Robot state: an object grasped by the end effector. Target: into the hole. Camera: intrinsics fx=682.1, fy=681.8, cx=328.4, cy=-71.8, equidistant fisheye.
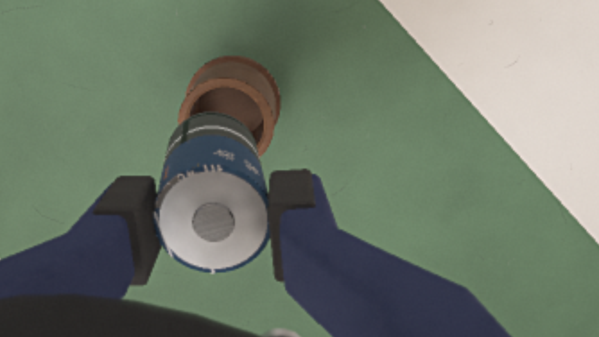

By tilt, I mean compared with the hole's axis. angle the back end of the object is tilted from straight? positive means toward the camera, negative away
+2.5°
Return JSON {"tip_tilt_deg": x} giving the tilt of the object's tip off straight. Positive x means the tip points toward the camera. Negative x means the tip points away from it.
{"tip_tilt_deg": -2.5}
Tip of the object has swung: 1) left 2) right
1
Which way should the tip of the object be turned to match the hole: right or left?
Right
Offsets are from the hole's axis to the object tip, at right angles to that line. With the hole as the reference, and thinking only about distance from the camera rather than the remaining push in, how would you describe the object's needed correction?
Further from the camera
